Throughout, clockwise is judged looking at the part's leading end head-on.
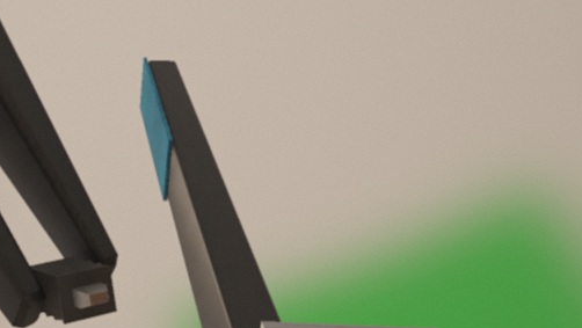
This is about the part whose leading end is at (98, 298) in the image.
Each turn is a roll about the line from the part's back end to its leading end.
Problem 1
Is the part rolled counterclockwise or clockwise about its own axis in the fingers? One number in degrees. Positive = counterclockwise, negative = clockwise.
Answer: -10

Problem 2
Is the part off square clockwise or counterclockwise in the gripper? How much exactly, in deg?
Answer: 10° clockwise
